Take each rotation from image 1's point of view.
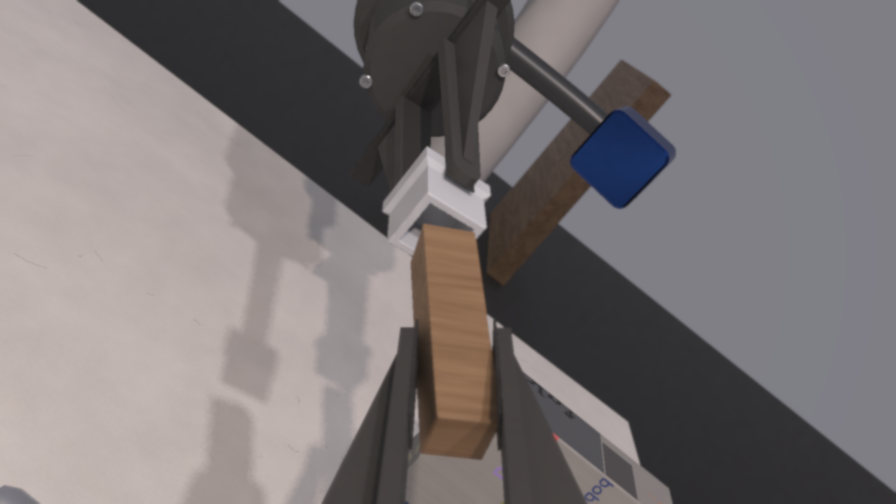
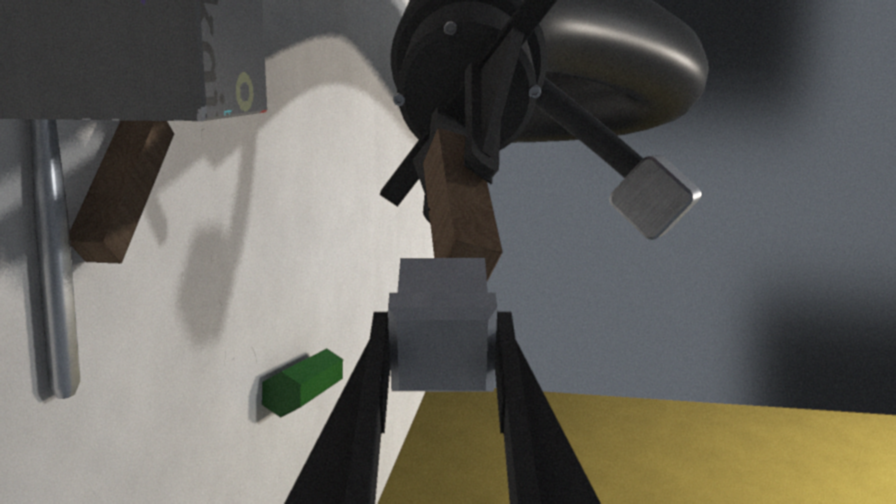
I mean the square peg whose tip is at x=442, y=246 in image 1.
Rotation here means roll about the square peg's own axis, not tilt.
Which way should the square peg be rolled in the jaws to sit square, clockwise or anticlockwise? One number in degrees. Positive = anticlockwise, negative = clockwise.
+15.7
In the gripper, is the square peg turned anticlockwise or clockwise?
Clockwise
